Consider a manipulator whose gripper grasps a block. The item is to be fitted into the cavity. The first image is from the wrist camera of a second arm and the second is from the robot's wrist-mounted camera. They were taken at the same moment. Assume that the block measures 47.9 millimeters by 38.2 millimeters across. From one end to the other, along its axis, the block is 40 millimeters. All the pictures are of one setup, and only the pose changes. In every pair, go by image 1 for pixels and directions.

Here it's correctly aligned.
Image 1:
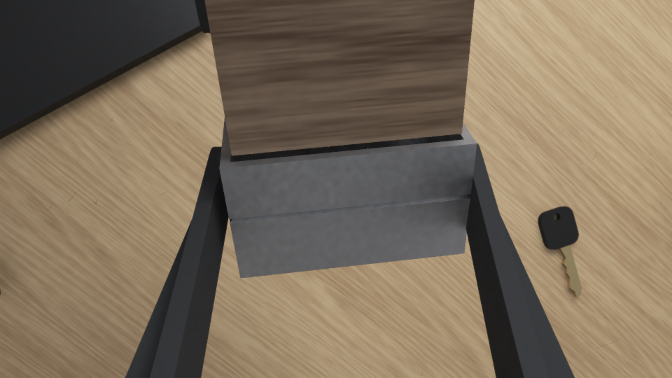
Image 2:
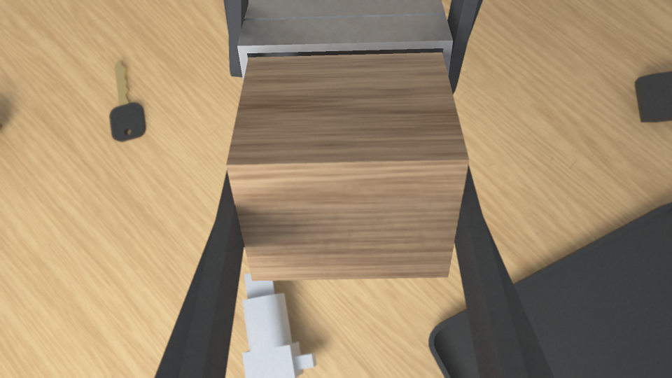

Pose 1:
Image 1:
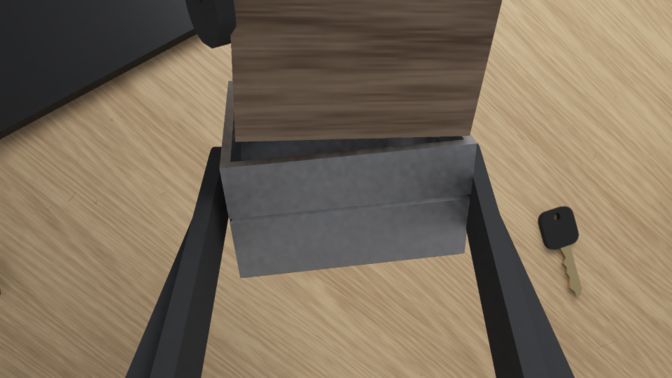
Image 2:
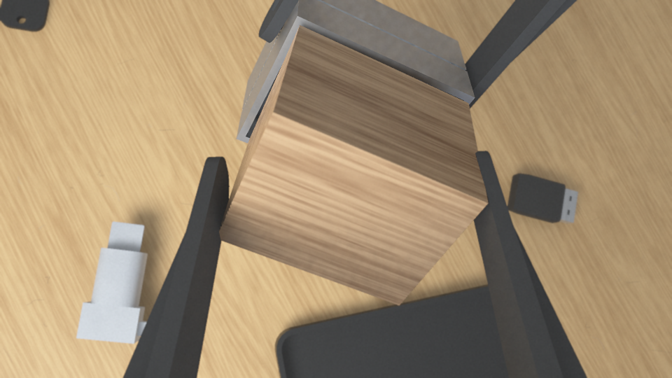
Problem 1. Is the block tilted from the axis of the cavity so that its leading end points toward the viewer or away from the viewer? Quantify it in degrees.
away, 2°
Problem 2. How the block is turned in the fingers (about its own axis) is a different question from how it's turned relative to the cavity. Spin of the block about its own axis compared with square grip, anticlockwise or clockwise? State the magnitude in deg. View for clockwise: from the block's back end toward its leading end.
clockwise, 26°
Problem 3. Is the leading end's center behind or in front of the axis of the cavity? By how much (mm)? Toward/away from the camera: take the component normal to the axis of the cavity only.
in front, 2.3 mm
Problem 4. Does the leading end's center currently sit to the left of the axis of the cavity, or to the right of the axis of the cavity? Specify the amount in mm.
right, 0.8 mm
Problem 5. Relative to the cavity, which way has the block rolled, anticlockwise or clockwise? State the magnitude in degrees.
anticlockwise, 3°
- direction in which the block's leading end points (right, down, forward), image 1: [-0.07, 0.80, 0.59]

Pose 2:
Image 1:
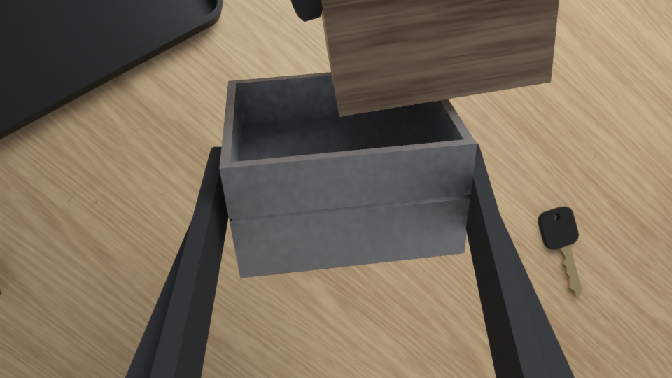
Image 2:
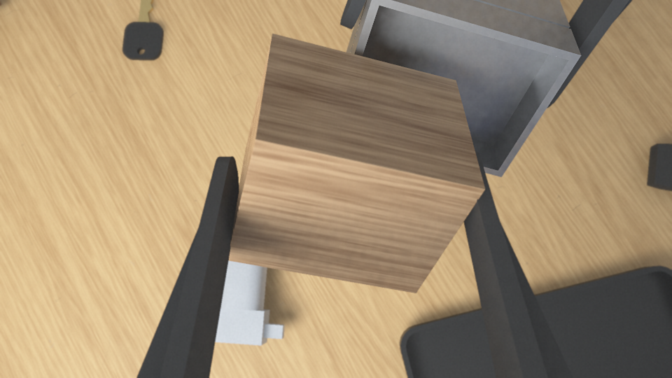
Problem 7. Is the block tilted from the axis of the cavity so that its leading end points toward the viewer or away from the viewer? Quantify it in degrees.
away, 3°
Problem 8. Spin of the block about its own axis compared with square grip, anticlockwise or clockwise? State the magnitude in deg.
clockwise, 18°
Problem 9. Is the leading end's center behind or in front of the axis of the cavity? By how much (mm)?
behind, 16.1 mm
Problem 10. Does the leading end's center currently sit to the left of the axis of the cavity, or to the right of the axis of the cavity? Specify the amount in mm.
right, 21.4 mm
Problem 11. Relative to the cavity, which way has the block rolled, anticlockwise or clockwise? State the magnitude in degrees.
clockwise, 2°
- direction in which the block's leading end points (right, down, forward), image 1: [0.13, 0.79, 0.59]

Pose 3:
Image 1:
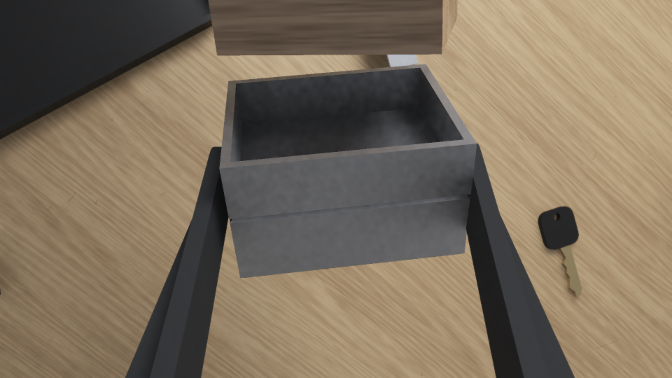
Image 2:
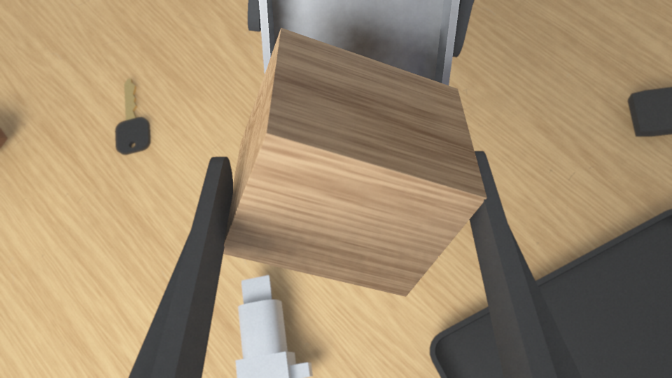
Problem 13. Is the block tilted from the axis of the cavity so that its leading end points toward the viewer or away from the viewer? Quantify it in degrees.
toward, 8°
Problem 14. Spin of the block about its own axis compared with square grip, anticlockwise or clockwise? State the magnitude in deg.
clockwise, 23°
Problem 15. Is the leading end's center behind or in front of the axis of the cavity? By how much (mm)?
behind, 8.9 mm
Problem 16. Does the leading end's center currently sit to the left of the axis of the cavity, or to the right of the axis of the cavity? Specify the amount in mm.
right, 2.7 mm
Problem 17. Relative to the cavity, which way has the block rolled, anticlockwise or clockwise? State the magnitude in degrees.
clockwise, 21°
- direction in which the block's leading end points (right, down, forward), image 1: [0.07, 0.89, 0.44]

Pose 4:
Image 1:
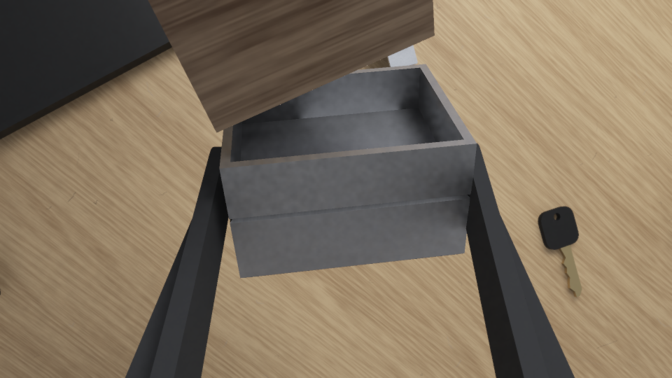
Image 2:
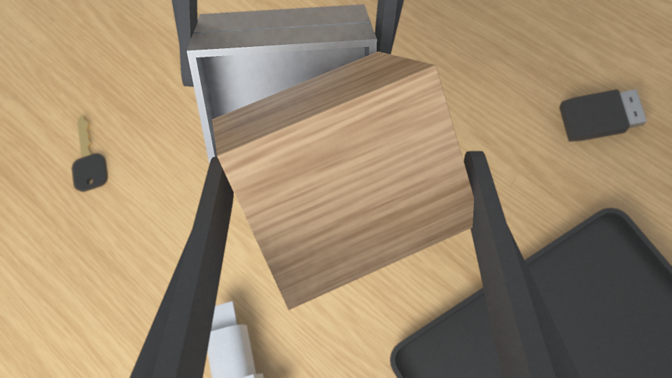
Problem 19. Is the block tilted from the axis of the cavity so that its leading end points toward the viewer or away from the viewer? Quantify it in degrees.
away, 19°
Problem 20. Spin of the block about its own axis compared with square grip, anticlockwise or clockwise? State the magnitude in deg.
anticlockwise, 19°
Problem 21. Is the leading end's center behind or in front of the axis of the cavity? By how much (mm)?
behind, 1.4 mm
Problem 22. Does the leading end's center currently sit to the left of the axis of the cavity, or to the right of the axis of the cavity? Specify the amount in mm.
left, 8.8 mm
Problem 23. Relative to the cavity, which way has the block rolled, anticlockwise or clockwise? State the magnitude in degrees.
anticlockwise, 15°
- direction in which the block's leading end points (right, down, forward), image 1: [0.17, 0.58, 0.79]

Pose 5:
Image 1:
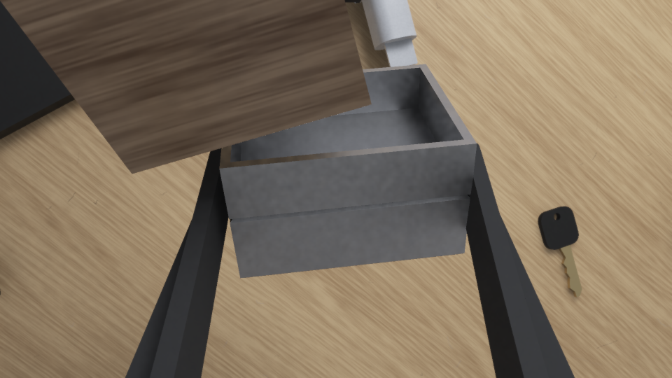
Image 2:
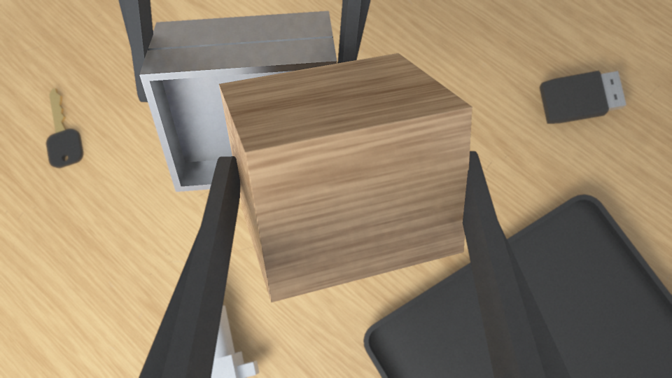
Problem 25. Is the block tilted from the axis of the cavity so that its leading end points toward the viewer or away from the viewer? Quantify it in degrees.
away, 13°
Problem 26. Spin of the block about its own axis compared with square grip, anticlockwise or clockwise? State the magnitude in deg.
anticlockwise, 3°
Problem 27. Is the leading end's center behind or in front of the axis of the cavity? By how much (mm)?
in front, 6.2 mm
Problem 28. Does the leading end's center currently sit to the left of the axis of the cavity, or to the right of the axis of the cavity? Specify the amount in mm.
left, 19.8 mm
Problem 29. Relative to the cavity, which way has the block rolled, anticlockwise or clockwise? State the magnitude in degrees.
0°
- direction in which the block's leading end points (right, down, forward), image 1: [0.24, 0.64, 0.73]
